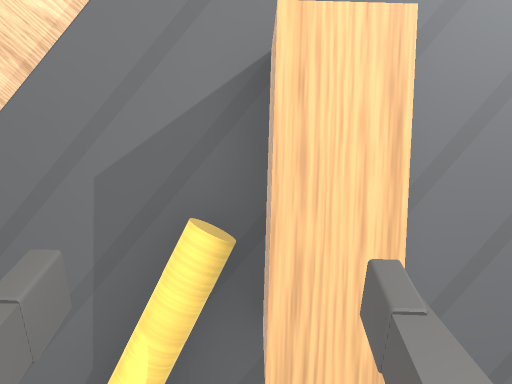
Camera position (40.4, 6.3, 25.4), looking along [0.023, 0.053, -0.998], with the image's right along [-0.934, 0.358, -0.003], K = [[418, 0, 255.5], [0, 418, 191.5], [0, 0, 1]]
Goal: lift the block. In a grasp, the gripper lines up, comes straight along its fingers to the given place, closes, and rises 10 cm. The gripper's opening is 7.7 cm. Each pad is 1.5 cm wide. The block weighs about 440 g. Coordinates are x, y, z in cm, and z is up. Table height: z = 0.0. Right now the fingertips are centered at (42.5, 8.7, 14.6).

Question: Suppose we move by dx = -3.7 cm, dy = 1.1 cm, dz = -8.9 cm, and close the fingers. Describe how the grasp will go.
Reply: It's held firmly, and lifts cleanly.

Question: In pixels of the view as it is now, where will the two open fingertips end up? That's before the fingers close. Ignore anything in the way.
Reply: (235, 223) and (397, 227)

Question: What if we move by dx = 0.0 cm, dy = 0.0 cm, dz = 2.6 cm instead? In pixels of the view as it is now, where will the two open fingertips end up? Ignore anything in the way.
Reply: (7, 312) and (395, 324)

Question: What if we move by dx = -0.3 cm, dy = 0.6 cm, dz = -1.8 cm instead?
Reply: (110, 280) and (364, 287)

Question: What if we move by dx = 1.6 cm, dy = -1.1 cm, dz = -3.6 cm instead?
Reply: (61, 239) and (283, 245)

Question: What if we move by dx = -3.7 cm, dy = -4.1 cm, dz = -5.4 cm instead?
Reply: (180, 109) and (381, 115)

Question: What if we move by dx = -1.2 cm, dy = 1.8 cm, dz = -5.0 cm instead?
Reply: (172, 276) and (375, 282)
